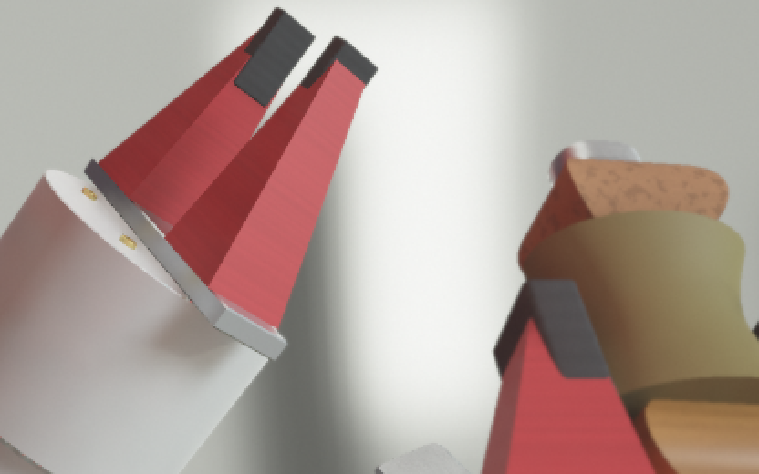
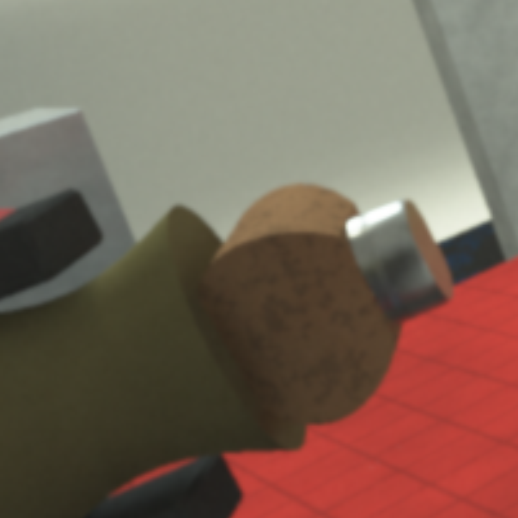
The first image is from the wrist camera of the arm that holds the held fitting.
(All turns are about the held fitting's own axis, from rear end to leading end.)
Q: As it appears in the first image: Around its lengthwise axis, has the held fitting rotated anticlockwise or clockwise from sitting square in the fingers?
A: Clockwise
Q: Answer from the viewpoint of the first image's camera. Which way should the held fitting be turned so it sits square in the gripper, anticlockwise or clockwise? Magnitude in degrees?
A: 5 degrees anticlockwise
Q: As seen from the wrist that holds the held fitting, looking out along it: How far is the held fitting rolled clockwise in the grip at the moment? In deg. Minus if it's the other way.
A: 5
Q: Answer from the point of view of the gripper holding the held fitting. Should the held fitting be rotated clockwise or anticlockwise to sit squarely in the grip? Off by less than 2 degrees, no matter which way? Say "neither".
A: Anticlockwise
